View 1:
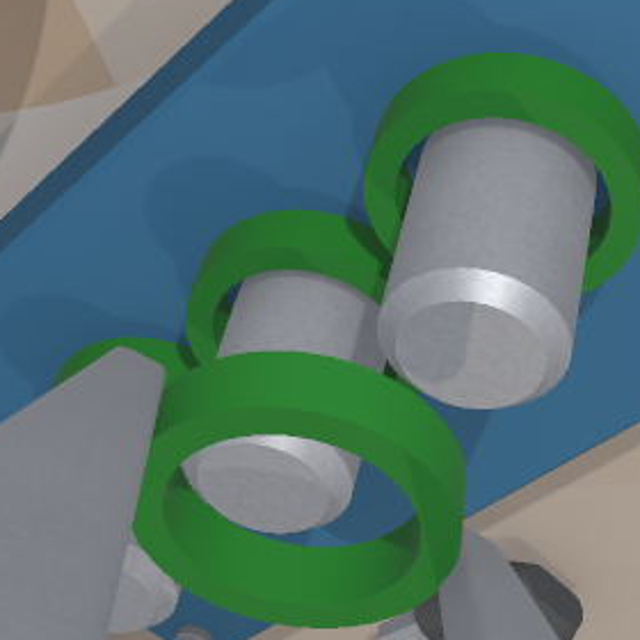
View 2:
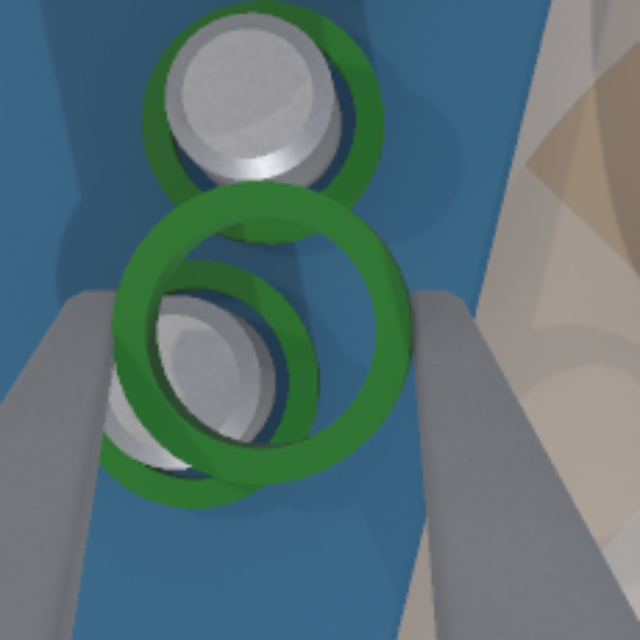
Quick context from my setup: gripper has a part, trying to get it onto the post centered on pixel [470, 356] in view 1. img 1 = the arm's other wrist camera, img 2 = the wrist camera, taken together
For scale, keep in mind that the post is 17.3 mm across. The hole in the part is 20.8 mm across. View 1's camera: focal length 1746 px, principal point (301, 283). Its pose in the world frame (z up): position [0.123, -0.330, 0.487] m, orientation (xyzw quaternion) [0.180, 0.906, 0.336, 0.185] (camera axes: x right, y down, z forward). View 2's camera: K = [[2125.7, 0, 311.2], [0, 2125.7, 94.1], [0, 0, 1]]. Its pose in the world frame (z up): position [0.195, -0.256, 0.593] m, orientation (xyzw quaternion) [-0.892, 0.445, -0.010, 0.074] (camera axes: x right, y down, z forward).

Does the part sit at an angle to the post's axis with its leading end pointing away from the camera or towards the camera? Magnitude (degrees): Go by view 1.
away, 1°
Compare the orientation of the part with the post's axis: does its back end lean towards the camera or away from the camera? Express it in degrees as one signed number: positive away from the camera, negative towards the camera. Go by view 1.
-1
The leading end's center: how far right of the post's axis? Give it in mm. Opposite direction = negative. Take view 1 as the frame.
-11.5
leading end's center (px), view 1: (302, 465)
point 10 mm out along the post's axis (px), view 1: (452, 441)
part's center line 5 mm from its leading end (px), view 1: (293, 512)
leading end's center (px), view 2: (268, 330)
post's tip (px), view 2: (172, 381)
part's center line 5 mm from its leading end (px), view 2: (261, 331)
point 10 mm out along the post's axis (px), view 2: (160, 380)
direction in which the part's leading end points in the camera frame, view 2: [0.10, 0.10, 0.99]
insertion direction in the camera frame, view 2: [0.05, 0.14, 0.99]
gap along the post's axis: 15.7 mm
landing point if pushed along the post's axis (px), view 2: (279, 335)
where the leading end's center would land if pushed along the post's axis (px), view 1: (340, 332)
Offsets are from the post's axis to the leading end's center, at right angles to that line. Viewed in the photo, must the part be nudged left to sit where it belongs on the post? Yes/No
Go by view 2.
Yes
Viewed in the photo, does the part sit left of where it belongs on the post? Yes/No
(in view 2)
No
